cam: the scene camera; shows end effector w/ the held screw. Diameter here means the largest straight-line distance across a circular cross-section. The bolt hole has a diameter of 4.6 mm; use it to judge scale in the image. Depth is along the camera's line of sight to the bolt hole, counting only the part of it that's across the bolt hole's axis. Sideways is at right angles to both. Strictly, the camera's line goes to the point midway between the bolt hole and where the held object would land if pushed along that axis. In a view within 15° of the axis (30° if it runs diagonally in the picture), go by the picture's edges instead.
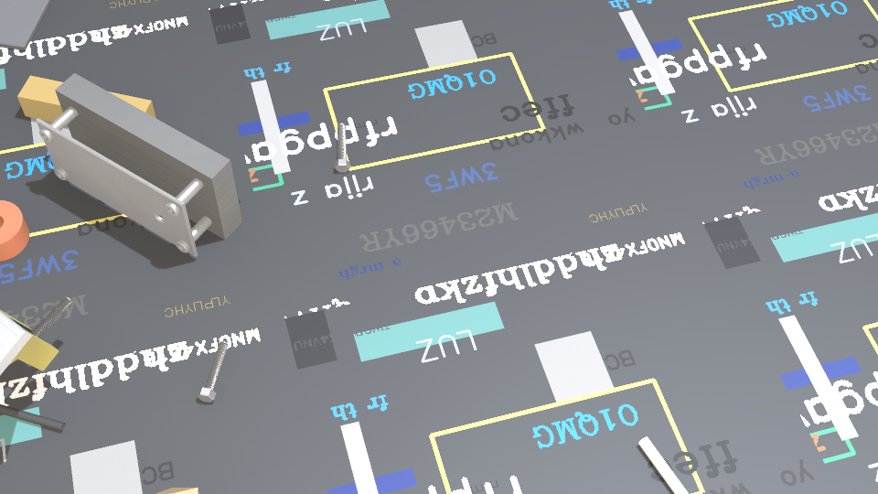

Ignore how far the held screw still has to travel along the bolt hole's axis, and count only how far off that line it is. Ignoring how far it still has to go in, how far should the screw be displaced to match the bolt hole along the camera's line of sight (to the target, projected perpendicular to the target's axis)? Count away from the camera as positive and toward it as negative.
+8.1 mm
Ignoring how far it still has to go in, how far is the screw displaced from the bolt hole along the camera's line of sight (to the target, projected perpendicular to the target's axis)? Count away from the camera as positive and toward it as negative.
-8.1 mm
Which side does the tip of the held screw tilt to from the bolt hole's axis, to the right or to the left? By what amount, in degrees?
left, 1.1°
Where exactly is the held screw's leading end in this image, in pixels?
[68, 299]
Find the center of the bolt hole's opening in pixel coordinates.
[159, 218]
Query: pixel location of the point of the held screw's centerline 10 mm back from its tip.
[51, 317]
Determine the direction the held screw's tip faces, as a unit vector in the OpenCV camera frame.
[0.54, -0.69, 0.47]
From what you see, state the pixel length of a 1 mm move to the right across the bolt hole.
2.4
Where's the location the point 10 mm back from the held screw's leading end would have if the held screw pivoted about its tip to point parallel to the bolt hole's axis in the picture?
[51, 317]
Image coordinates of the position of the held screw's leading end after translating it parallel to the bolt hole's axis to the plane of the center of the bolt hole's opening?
[159, 208]
